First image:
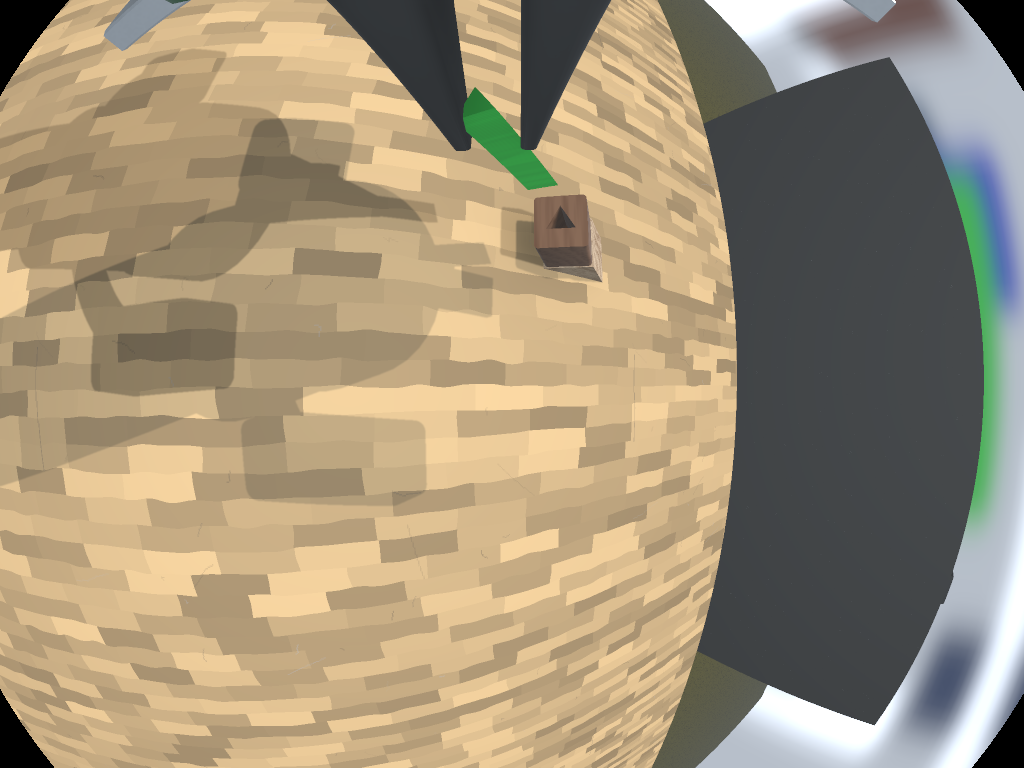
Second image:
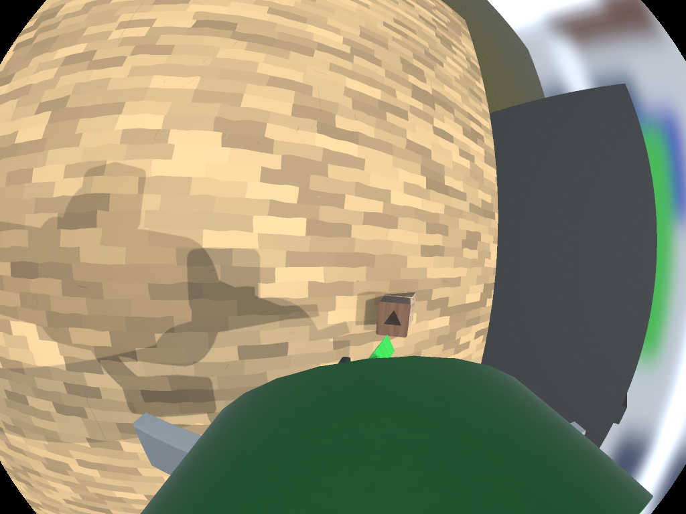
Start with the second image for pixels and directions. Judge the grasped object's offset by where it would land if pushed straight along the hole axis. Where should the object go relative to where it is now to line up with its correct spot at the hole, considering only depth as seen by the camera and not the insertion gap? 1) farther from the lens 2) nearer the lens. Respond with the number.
2
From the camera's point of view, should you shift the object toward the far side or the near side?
The near side
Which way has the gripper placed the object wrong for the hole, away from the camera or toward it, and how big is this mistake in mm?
Away from the camera, 3 mm.
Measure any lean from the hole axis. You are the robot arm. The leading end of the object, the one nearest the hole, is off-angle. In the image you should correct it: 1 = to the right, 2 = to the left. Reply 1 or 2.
2
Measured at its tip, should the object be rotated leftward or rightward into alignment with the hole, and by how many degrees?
Leftward, 8°
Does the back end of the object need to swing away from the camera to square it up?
No
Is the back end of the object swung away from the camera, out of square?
Yes
